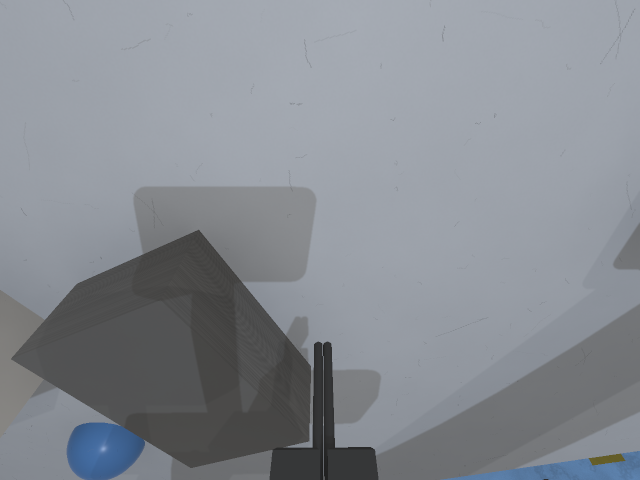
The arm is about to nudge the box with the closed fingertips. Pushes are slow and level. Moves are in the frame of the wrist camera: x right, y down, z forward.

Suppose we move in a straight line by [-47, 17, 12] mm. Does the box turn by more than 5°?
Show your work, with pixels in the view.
The push goes from [322, 352] to [215, 383].
In the view, it goes mostly left.
The center of mass is at [194, 363]. Projected to the push's height, it's at [183, 393].
The push's line passes through the center of mass.
Pushing left, through the center of mass, slides it with almost no turn.
Answer: No.
